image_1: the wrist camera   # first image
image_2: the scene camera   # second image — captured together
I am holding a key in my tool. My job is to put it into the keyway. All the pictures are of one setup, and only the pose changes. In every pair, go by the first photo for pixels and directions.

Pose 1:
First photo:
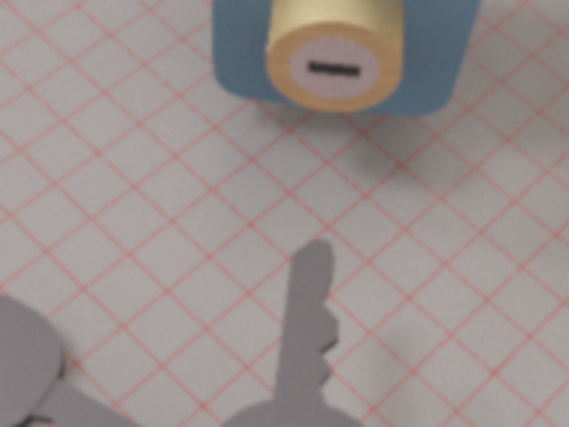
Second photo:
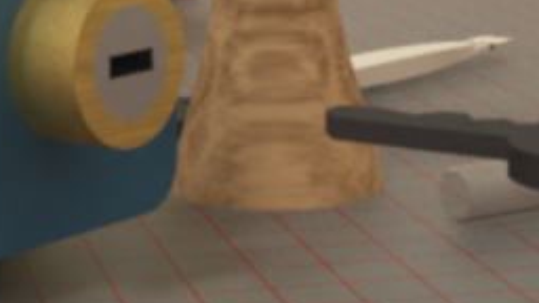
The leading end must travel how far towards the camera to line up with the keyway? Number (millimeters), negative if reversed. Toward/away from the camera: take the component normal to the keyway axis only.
4.3

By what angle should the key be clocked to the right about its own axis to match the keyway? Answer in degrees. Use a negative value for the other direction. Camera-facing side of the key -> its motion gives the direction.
2

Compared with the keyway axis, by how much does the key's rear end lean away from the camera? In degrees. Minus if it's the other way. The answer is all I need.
0
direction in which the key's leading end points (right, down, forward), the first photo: [0.10, -0.89, 0.45]

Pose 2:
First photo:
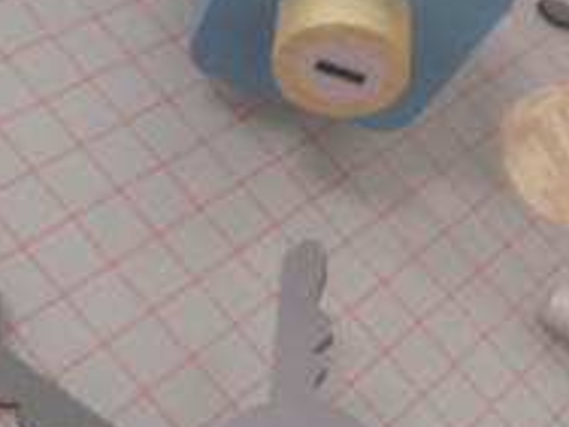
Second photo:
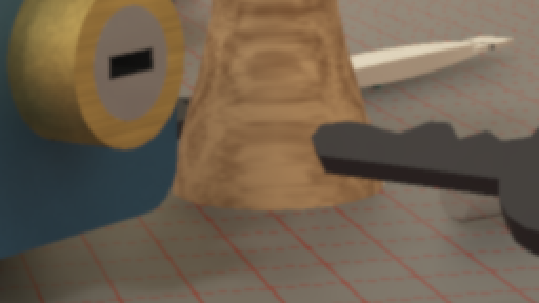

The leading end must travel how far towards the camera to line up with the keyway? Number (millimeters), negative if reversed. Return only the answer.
6.5

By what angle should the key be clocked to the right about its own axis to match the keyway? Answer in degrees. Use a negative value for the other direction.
28

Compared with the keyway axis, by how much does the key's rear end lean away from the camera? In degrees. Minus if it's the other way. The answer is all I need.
0
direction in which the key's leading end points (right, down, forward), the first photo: [0.06, -0.89, 0.46]
